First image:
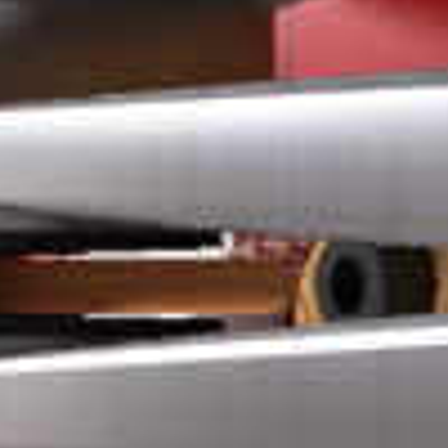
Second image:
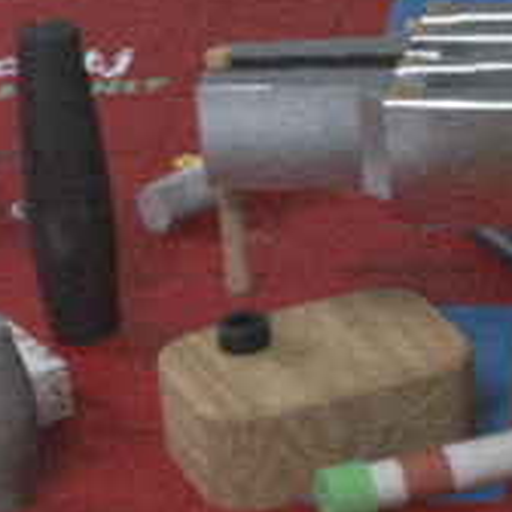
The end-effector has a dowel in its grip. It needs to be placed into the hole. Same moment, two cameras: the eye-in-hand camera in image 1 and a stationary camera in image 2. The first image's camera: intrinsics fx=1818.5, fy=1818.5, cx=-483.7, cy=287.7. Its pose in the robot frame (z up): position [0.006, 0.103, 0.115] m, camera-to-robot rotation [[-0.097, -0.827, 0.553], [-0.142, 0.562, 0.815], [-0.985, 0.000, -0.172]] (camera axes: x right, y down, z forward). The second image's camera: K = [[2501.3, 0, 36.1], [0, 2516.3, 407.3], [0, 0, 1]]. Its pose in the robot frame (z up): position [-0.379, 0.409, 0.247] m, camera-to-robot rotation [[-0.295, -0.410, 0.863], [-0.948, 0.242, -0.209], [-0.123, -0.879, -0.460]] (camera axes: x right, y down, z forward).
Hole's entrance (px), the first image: (347, 284)
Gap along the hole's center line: 6 mm
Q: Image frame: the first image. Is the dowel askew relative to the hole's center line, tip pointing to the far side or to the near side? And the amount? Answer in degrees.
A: 0 deg
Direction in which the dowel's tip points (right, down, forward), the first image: [0.98, 0.00, 0.17]
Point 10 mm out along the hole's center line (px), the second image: (238, 280)
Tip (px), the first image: (292, 285)
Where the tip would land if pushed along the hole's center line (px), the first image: (348, 285)
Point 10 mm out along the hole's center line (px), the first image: (257, 284)
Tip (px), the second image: (241, 295)
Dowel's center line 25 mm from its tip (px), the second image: (231, 192)
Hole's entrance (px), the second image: (242, 320)
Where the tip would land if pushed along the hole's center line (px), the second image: (243, 321)
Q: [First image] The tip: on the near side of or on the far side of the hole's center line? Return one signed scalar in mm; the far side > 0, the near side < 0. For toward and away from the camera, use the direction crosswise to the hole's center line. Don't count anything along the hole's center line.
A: 0
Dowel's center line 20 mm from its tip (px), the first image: (109, 285)
